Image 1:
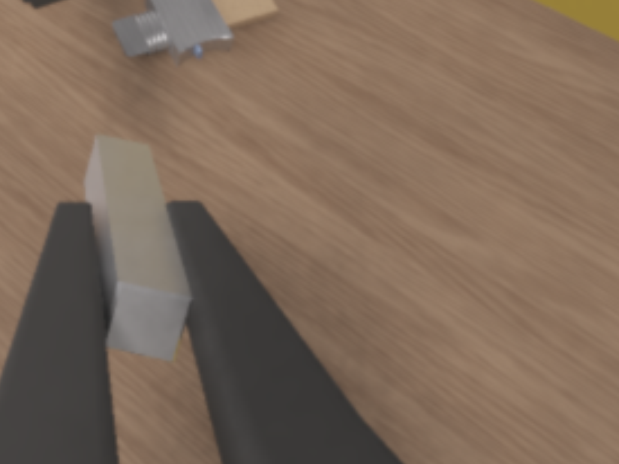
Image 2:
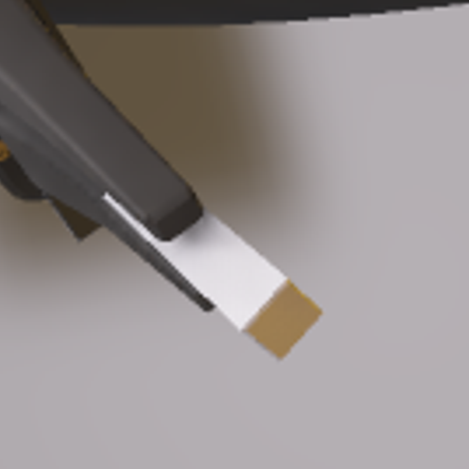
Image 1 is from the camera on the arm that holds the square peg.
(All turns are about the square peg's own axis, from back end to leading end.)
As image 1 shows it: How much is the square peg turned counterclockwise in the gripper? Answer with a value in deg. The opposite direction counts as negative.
-14
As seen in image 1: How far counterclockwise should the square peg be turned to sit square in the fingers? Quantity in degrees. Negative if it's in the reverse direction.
14
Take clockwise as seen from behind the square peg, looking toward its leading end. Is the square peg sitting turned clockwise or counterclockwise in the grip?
Clockwise
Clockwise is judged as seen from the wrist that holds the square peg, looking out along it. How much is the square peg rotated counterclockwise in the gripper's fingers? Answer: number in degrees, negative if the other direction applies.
-14
